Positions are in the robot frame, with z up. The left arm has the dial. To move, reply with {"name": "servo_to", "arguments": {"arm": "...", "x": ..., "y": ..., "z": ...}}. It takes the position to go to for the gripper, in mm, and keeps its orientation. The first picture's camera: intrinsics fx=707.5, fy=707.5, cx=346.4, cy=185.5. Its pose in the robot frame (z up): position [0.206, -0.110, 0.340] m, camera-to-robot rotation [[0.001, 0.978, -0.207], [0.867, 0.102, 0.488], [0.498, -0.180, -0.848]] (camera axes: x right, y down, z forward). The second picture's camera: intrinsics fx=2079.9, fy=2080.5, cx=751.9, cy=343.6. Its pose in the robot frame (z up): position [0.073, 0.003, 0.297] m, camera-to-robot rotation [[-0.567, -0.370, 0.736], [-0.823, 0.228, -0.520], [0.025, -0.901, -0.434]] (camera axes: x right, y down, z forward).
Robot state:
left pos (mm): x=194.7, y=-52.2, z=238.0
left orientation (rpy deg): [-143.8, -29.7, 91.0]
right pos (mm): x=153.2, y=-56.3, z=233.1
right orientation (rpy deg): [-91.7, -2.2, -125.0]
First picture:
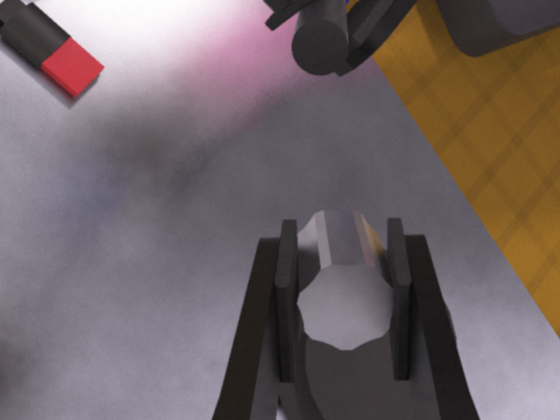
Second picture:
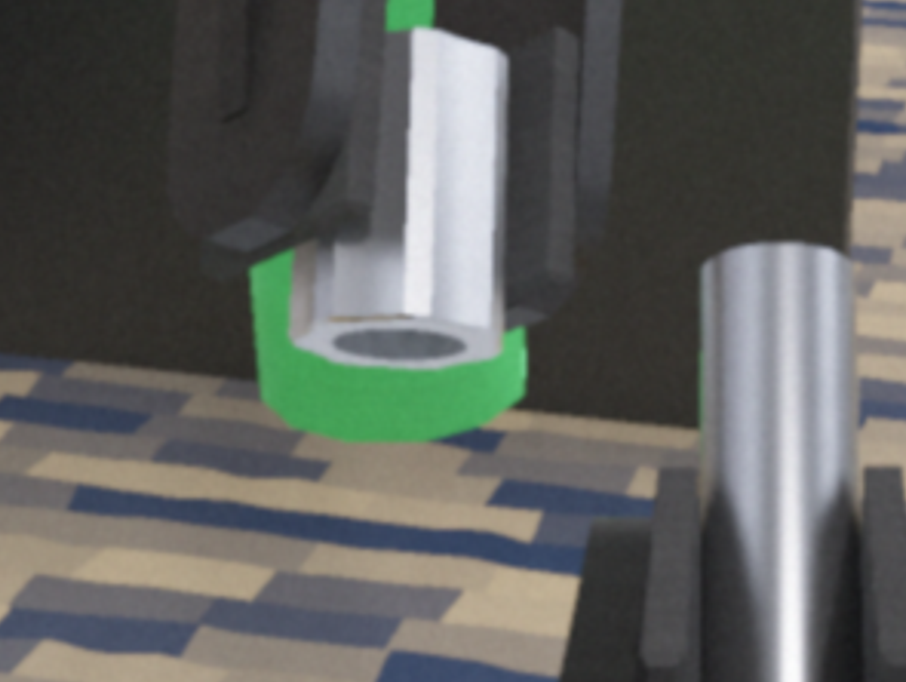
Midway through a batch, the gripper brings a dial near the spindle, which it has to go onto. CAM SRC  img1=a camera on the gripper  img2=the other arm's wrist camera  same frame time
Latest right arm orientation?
[-91.7, -2.2, -125.0]

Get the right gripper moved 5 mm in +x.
{"name": "servo_to", "arguments": {"arm": "right", "x": 158.2, "y": -56.3, "z": 233.1}}

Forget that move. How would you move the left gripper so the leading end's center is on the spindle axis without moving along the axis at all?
{"name": "servo_to", "arguments": {"arm": "left", "x": 167.9, "y": -64.3, "z": 254.2}}
